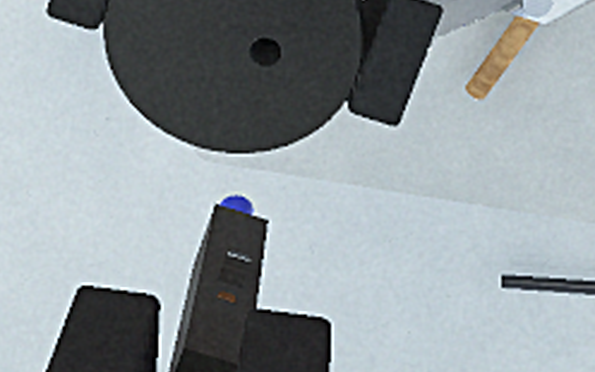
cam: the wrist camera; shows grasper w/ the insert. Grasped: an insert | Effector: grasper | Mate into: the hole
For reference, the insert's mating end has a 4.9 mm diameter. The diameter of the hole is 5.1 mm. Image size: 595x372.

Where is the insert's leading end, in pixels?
[236, 208]
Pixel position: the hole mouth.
[265, 52]
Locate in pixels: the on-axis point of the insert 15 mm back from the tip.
[223, 280]
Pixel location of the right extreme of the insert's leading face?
[253, 211]
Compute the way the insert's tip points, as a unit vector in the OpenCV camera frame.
[0.11, -0.41, 0.91]
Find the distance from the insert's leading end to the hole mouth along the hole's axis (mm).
28.8
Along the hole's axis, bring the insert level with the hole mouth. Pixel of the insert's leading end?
[256, 104]
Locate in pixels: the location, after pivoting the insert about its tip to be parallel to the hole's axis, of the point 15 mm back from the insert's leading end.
[223, 280]
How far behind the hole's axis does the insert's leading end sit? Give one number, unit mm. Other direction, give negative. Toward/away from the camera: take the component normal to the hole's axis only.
9.8
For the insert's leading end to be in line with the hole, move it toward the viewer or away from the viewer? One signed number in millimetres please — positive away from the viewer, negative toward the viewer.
-9.8
